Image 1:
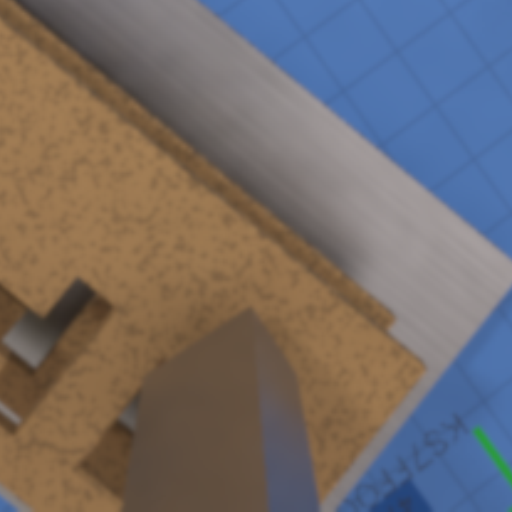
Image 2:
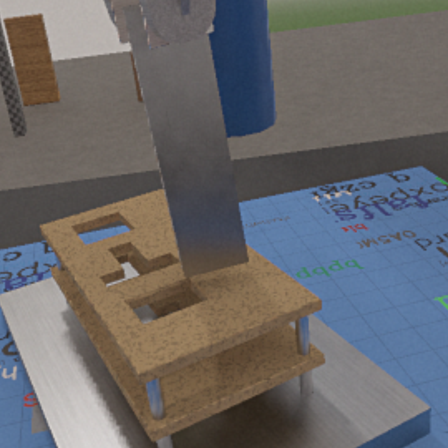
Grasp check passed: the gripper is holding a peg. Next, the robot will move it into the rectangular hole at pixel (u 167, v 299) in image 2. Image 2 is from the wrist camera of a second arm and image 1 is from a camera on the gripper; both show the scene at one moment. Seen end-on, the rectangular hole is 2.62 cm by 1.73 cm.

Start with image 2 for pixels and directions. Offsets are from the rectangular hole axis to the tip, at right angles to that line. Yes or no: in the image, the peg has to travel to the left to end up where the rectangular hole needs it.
Yes
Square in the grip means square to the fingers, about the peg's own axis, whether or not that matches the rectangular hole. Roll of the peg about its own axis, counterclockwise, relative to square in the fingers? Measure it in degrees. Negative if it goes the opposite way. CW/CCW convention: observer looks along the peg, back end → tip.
-20.8
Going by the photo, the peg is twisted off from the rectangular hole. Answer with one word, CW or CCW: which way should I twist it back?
CCW
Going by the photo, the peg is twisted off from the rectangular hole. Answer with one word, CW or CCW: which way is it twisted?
CW
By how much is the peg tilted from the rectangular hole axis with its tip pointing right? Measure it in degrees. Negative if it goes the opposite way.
3.6
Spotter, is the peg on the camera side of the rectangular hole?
No
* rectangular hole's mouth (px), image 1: [154, 443]
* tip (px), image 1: [220, 375]
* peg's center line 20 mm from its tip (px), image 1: [220, 435]
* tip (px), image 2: [213, 260]
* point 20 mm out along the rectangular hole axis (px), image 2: [159, 252]
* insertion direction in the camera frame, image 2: [0.11, 0.91, 0.40]
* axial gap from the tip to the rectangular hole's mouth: 0.008 m
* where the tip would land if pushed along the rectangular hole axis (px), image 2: [216, 279]
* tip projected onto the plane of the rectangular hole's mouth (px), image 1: [217, 354]
